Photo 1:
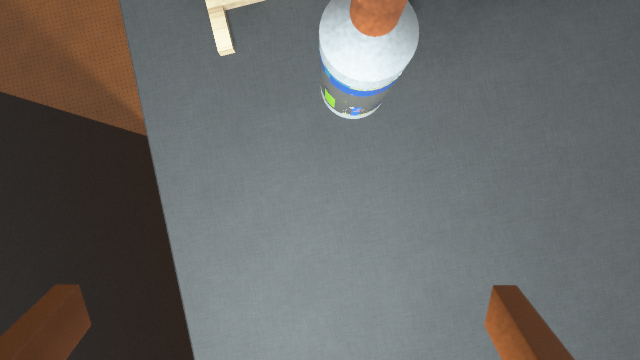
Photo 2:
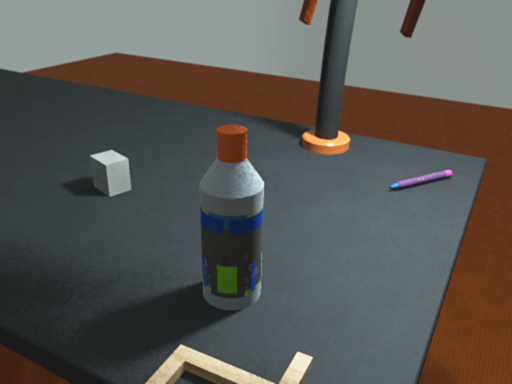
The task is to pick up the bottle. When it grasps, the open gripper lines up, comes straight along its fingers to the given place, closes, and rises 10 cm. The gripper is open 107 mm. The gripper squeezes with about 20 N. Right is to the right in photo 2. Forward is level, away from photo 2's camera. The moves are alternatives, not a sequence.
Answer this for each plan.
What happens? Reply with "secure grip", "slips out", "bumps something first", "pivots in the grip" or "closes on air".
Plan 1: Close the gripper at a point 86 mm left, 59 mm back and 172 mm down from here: slips out
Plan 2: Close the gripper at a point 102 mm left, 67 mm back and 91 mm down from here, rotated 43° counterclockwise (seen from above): secure grip
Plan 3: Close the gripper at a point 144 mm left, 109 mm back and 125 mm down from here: closes on air
